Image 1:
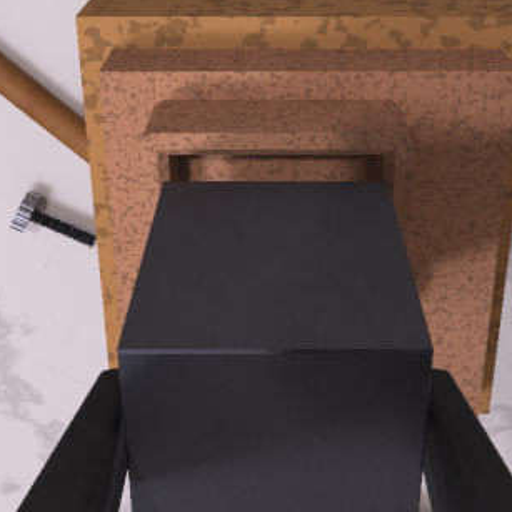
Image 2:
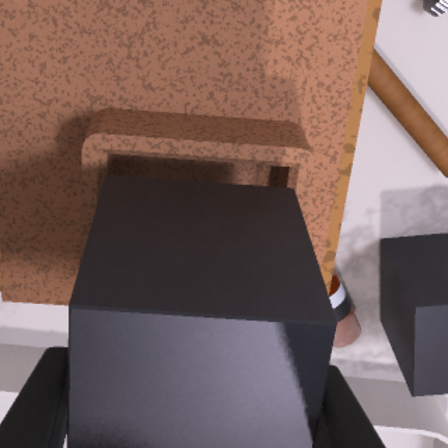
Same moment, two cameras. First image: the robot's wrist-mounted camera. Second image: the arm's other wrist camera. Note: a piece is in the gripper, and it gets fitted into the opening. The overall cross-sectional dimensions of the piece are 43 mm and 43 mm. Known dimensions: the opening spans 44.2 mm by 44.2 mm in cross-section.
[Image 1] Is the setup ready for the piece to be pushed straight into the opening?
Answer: Yes. It's lined up and straight, so push it straight in.
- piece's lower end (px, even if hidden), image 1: [275, 274]
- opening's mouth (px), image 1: [276, 252]
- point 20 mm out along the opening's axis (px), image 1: [276, 309]
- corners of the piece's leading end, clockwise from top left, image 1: [166, 182], [384, 182], [374, 358], [176, 358]
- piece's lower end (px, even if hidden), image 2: [192, 261]
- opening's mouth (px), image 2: [191, 243]
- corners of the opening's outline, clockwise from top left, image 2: [106, 156], [290, 170], [268, 322], [100, 311]
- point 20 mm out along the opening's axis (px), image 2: [191, 289]
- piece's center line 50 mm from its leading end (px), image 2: [193, 418]
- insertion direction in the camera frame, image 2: [0.00, -0.37, 0.93]
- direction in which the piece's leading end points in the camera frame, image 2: [0.00, -0.36, 0.93]
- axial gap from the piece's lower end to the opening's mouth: 8 mm
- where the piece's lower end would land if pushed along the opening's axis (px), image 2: [192, 243]
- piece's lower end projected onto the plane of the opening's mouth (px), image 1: [275, 252]
